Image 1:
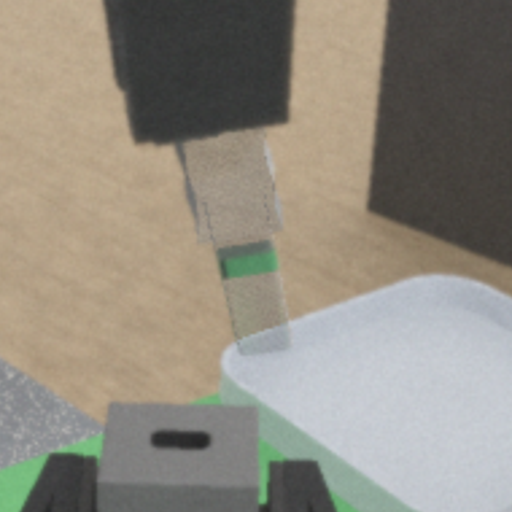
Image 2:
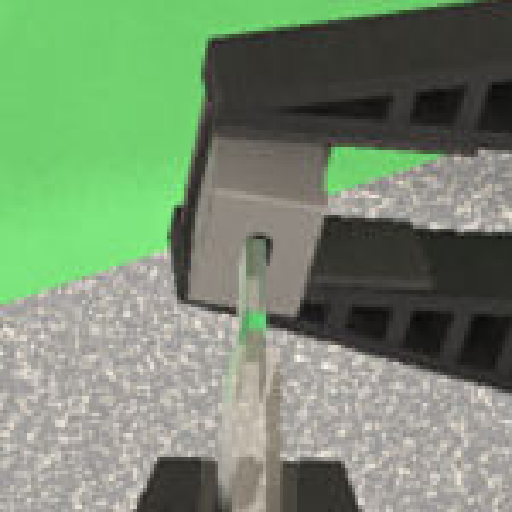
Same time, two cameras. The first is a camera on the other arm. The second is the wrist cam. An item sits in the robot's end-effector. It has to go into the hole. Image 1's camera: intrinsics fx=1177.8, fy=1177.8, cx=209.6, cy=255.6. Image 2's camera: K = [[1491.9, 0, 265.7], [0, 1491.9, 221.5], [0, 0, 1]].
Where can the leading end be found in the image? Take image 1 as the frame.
x=265, y=346
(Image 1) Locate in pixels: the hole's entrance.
x=180, y=439
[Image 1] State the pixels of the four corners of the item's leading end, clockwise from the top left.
x=238, y=343, x=292, y=335, x=294, y=349, x=238, y=357
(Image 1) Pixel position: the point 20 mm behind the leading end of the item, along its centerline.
x=229, y=176
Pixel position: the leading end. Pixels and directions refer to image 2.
x=252, y=254
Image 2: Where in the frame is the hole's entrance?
x=256, y=256
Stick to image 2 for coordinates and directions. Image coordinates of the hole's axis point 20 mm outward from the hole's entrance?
x=253, y=376
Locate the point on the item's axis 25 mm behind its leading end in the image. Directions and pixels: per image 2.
x=250, y=460
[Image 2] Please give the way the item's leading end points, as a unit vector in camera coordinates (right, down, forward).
[0.00, -0.75, 0.66]
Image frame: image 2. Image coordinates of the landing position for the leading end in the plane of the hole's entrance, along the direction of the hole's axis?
x=254, y=194
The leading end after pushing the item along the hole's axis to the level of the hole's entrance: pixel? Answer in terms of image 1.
x=261, y=430
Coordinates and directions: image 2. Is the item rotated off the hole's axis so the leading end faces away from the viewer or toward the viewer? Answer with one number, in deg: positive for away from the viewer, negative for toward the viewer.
-12.2
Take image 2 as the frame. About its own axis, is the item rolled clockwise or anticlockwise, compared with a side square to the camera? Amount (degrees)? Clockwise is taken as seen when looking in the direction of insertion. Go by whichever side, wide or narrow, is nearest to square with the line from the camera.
Clockwise, 9.8°
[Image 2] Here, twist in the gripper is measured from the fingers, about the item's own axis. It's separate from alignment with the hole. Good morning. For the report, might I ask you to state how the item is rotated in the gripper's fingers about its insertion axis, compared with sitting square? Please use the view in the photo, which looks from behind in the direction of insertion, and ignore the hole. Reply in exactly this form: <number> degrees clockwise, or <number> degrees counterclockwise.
11.0 degrees clockwise
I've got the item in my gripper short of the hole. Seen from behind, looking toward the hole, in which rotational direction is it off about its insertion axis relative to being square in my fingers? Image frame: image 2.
Clockwise
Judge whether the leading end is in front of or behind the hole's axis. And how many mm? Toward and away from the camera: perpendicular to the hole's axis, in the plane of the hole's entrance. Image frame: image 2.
In front, 8.6 mm
